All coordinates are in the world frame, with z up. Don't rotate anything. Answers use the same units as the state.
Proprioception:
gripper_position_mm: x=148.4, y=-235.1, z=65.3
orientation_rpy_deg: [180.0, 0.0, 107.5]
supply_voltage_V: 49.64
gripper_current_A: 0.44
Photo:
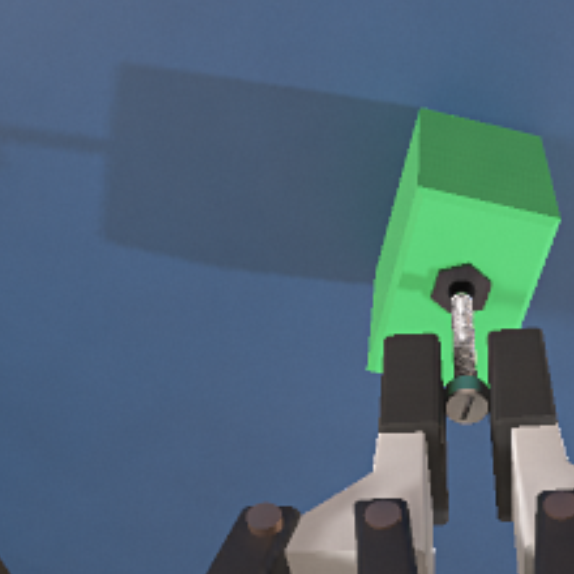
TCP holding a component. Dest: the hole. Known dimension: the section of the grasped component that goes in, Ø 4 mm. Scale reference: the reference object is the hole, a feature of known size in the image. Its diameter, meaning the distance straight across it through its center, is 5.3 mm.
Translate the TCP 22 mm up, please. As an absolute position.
x=148.4, y=-235.1, z=87.3
